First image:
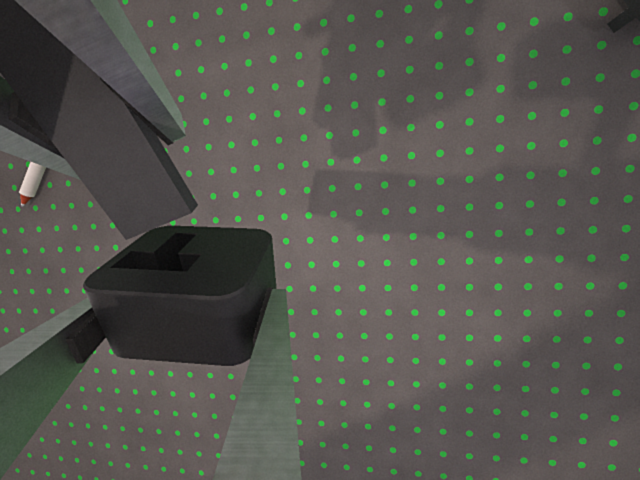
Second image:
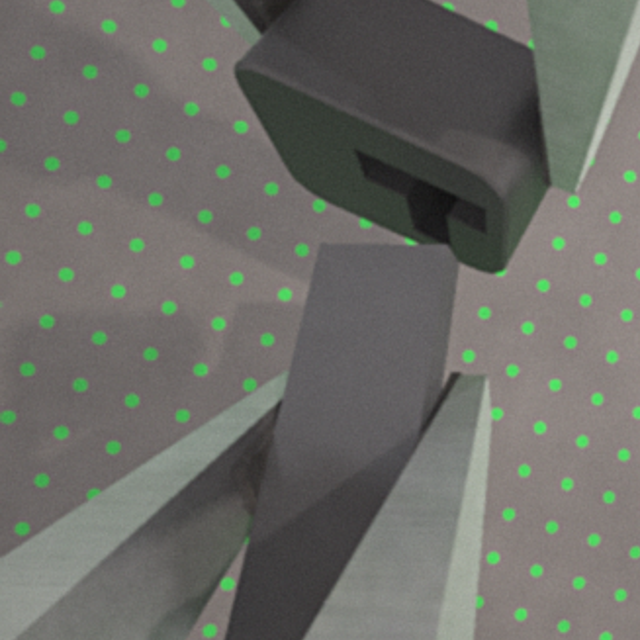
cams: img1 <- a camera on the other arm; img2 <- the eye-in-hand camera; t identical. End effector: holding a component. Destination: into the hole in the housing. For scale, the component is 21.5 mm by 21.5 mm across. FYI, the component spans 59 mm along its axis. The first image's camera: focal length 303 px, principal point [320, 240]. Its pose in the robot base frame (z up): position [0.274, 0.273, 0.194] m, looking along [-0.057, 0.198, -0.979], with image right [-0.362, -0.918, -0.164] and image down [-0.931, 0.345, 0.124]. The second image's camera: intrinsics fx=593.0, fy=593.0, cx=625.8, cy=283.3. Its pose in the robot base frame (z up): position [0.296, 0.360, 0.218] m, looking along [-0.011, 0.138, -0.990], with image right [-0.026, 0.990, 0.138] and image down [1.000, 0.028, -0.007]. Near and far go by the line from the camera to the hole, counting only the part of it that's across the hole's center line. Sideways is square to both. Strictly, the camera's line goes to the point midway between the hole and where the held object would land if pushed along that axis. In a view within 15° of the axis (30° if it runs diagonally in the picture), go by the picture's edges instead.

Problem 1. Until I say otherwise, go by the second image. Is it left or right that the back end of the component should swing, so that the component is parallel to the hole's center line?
left
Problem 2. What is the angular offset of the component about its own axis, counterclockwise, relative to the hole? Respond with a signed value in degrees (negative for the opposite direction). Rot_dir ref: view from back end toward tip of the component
12
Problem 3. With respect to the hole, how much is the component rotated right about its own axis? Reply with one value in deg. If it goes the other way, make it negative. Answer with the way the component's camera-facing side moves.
-12
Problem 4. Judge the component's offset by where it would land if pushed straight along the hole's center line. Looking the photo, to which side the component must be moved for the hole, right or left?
Left
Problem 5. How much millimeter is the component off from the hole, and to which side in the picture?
2.2 mm to the right
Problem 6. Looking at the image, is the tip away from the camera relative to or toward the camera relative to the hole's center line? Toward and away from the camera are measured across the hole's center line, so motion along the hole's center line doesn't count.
away
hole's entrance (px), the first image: [169, 249]
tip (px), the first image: [170, 214]
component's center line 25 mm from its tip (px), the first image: [122, 140]
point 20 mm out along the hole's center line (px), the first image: [153, 190]
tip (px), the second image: [405, 270]
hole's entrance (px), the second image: [427, 212]
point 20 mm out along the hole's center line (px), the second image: [367, 305]
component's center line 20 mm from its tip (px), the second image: [386, 376]
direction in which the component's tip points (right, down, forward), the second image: [0.02, -0.92, 0.38]
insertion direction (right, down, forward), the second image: [0.36, -0.84, 0.41]
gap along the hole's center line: 9.8 mm
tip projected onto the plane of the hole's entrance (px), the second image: [432, 227]
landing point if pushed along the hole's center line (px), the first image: [177, 240]
